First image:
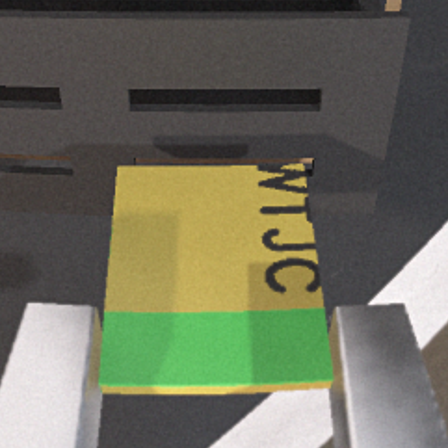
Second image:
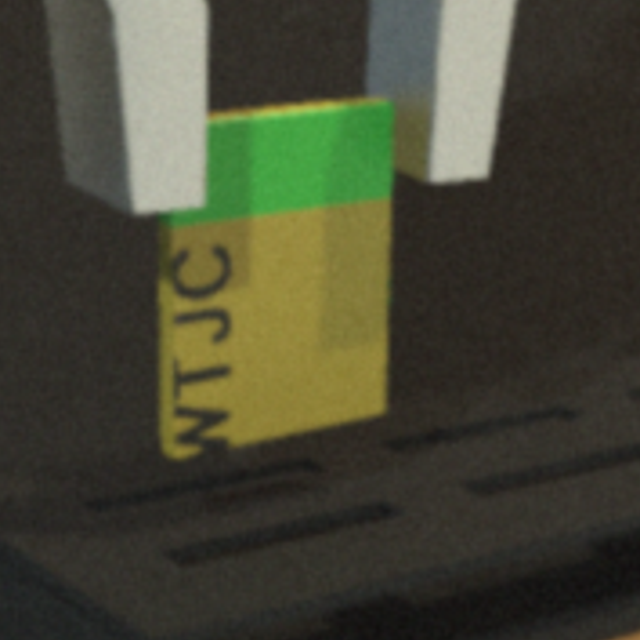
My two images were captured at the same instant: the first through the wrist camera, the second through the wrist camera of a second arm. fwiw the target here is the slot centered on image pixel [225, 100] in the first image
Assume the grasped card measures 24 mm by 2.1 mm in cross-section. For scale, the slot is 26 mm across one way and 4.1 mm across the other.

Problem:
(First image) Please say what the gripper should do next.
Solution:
Shift the grasped card 2.0 mm right and 4.9 mm towards the camera. Then push it straight in.
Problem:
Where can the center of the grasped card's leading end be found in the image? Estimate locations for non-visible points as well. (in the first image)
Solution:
(210, 170)
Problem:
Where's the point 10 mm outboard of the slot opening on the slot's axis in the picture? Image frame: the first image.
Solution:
(225, 154)
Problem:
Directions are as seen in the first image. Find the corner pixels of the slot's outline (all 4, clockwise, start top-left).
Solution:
(127, 88), (322, 88), (320, 111), (129, 111)
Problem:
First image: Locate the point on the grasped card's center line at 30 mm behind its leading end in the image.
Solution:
(216, 373)
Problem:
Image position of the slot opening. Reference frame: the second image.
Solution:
(287, 532)
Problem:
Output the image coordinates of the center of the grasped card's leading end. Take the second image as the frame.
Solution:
(277, 433)
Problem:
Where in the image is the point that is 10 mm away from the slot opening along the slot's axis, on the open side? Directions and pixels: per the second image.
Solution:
(290, 436)
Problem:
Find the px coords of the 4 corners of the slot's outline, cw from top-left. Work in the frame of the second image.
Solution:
(157, 551), (383, 500), (408, 514), (182, 567)
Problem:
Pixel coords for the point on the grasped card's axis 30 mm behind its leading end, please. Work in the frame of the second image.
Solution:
(279, 131)
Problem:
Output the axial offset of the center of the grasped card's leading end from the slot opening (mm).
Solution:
8.3 mm
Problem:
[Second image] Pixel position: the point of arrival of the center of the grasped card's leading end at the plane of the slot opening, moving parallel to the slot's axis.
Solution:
(274, 511)
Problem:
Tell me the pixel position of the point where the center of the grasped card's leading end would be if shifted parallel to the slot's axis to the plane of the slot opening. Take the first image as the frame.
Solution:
(210, 127)
